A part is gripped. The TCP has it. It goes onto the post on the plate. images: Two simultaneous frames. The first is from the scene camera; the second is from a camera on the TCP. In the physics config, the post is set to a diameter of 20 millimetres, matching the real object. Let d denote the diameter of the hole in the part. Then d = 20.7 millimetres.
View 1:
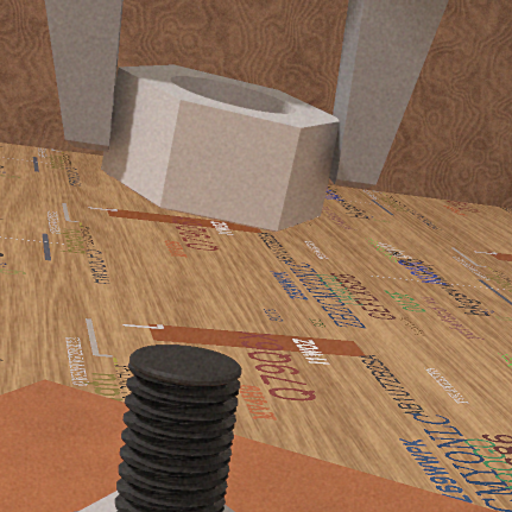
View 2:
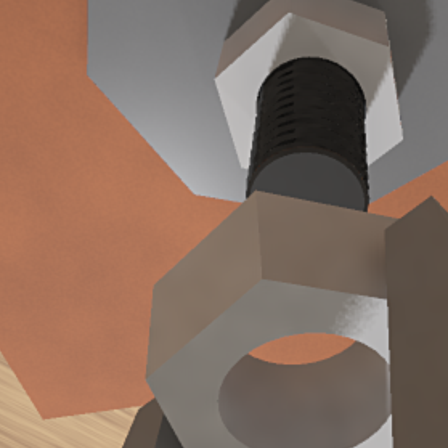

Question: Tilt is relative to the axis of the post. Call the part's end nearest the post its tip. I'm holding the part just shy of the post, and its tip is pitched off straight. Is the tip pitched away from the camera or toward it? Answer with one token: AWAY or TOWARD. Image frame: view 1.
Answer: AWAY
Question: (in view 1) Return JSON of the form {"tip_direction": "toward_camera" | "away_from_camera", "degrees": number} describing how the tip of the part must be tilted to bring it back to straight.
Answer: {"tip_direction": "toward_camera", "degrees": 4.0}
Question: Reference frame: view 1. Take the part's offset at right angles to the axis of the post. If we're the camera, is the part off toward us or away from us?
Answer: away from us
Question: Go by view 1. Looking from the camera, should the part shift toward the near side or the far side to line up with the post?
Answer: Near side
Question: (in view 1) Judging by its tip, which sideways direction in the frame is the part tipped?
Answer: Left
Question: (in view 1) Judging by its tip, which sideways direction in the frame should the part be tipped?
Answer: Right
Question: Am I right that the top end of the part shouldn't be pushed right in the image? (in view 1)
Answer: Yes
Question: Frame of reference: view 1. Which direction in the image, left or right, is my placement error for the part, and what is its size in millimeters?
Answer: Right, 1.2 mm
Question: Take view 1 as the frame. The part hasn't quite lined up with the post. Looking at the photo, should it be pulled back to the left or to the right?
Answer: It should be pulled back to the left.
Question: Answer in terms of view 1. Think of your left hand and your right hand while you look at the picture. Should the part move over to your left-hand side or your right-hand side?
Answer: It should move over to the left-hand side.
